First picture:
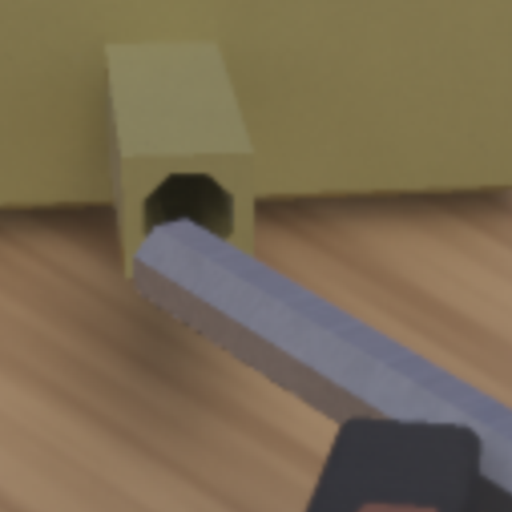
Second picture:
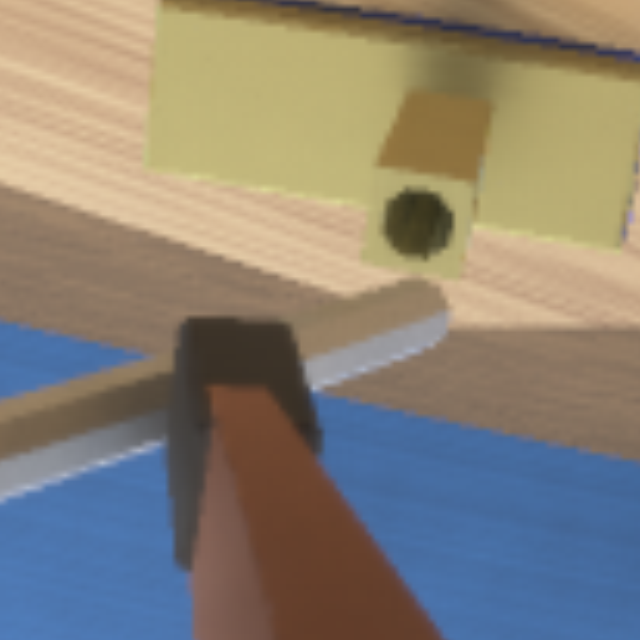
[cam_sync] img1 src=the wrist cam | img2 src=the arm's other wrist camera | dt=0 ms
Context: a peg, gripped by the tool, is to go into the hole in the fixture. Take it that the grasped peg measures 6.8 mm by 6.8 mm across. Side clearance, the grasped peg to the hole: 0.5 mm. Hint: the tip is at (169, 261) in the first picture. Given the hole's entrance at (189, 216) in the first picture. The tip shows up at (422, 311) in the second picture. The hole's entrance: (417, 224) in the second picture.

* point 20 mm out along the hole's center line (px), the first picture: (209, 305)
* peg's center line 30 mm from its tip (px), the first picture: (411, 411)
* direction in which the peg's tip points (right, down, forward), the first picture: [-0.66, -0.34, 0.67]
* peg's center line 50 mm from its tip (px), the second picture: (54, 433)
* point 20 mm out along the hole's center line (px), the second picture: (396, 288)
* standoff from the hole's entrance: 17.6 mm
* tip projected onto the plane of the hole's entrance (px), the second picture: (439, 253)
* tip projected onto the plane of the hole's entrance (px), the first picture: (155, 186)

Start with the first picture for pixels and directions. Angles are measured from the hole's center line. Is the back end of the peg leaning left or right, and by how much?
Right, 27.8°

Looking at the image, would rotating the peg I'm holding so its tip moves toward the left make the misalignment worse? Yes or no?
Yes

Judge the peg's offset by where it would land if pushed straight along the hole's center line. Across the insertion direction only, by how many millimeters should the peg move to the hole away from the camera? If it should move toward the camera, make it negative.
+3.3 mm

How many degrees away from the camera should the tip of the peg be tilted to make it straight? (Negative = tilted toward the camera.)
7.9°

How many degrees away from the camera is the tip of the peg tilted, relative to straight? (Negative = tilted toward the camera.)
-7.9°
